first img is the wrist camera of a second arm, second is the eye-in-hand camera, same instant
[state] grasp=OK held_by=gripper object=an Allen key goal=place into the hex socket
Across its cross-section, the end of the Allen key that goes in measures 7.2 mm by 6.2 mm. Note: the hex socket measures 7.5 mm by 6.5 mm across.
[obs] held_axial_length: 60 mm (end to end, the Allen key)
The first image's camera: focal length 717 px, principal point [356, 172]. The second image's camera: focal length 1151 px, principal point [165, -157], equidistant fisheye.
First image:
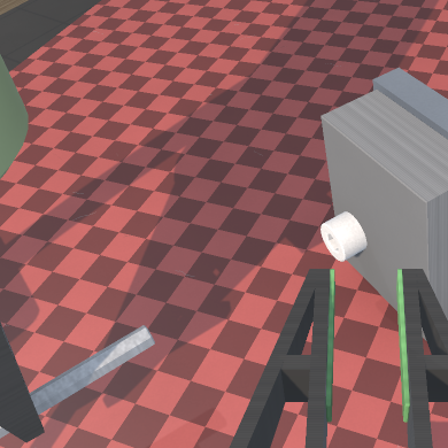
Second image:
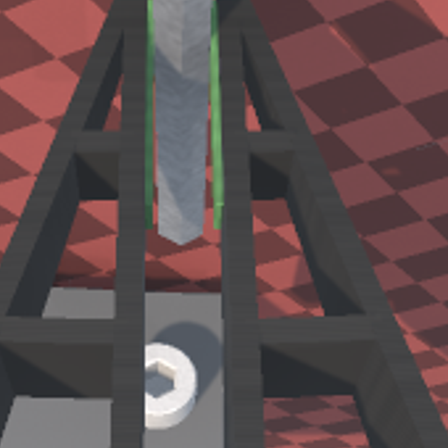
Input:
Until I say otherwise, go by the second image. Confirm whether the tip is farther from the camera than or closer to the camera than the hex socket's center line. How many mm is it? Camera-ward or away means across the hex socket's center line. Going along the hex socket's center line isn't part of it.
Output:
closer, 0.7 mm
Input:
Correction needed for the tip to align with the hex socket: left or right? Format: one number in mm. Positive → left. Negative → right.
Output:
3.7
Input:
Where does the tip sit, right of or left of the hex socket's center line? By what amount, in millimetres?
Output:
right, 3.7 mm
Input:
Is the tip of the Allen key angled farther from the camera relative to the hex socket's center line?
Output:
no
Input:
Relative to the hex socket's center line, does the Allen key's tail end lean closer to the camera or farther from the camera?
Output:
farther
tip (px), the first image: [150, 333]
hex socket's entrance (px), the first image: [332, 243]
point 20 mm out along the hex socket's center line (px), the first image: [283, 270]
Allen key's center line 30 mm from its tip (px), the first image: [59, 388]
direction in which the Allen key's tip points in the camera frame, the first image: [0.80, -0.46, 0.37]
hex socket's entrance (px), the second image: [157, 377]
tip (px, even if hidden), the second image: [180, 224]
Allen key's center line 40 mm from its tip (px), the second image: [181, 50]
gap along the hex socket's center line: 67.1 mm
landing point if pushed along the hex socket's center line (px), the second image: [176, 381]
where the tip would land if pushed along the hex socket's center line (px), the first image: [325, 236]
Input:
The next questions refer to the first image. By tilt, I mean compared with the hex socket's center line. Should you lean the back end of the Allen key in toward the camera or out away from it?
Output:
toward
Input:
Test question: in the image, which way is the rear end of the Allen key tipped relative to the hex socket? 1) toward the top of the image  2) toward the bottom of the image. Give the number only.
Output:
2
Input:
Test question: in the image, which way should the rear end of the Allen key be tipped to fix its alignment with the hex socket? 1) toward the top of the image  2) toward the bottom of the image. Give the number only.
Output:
1
